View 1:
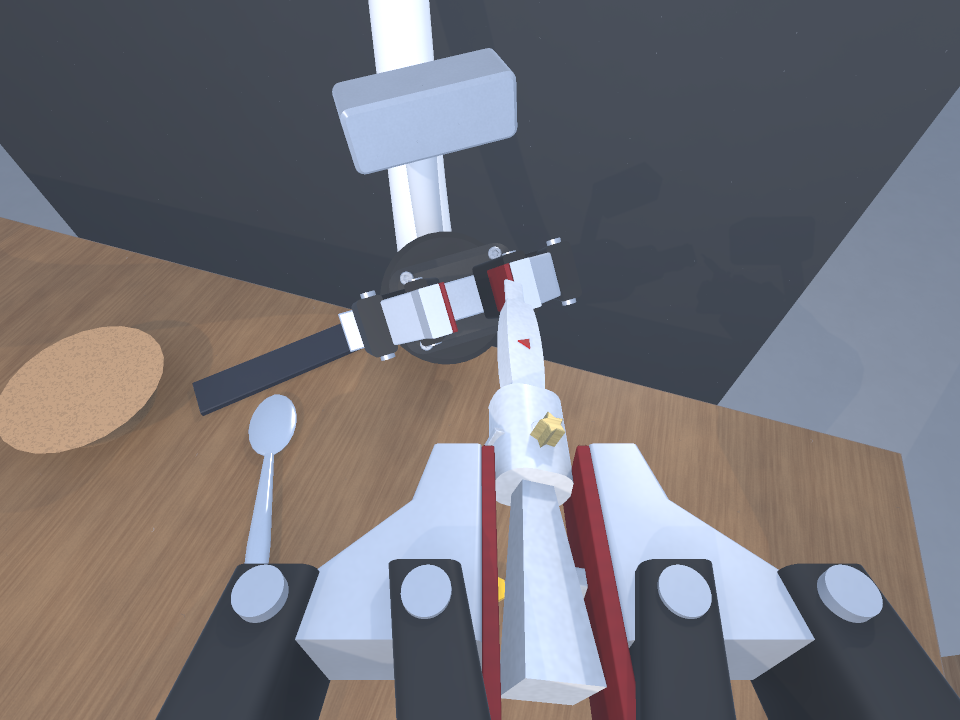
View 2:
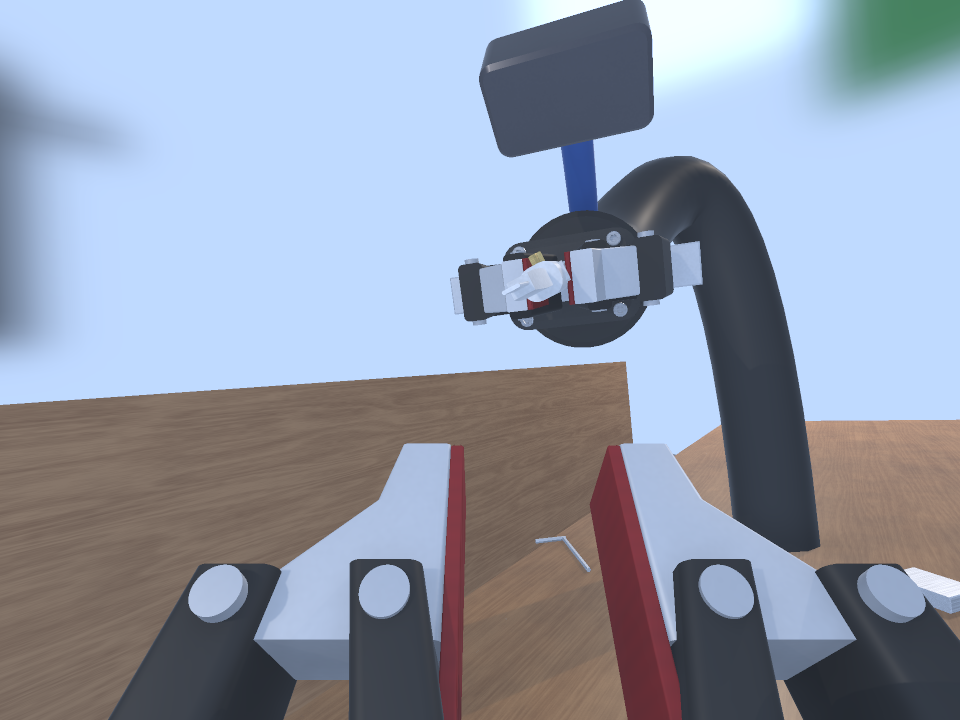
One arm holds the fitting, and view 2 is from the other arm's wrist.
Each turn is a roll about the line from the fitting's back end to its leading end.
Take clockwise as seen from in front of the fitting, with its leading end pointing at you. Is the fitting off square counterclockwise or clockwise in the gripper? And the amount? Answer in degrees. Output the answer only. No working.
counterclockwise, 20°
